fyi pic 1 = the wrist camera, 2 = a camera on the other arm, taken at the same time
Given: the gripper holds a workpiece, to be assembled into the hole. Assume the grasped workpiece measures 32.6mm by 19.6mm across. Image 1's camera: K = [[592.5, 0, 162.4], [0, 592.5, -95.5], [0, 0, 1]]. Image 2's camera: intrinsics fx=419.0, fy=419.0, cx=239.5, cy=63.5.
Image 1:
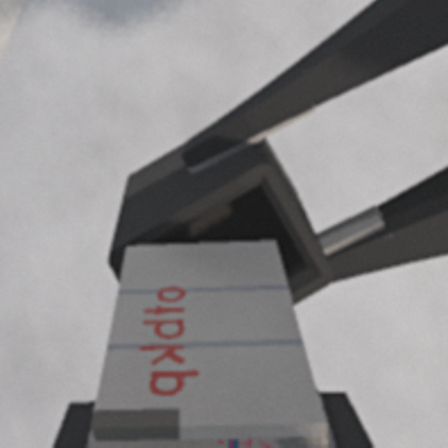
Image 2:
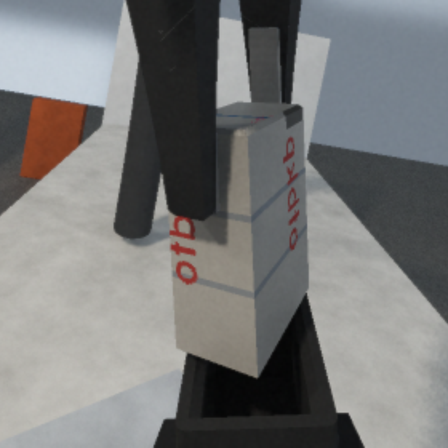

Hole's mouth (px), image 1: [219, 268]
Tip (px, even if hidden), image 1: [203, 287]
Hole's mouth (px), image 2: [253, 340]
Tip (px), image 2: [249, 318]
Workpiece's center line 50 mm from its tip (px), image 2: [240, 113]
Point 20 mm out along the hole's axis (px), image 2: [249, 257]
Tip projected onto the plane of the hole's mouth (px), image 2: [249, 326]
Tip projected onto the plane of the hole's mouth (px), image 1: [203, 281]
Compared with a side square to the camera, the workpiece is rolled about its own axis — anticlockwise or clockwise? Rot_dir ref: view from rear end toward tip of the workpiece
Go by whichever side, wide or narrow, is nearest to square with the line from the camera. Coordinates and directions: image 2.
Clockwise
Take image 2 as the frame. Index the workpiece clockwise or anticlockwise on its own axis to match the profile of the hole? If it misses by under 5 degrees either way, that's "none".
Anticlockwise
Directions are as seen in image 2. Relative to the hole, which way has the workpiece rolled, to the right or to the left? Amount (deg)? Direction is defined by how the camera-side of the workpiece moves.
Left, 27 degrees
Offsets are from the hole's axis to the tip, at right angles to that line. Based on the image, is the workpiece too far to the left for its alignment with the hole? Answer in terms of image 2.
Yes
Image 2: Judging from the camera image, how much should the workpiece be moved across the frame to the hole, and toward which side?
0.7 mm toward the right
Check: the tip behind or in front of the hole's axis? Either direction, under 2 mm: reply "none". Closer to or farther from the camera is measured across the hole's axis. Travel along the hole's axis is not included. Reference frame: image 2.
Behind
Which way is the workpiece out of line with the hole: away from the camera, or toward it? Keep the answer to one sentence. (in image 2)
It is out of line away from the camera.
